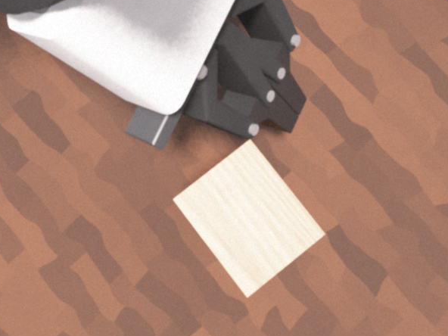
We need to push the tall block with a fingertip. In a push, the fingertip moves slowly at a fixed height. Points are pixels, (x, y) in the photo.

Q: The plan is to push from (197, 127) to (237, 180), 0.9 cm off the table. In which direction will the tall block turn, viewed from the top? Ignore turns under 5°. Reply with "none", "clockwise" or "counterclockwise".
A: clockwise
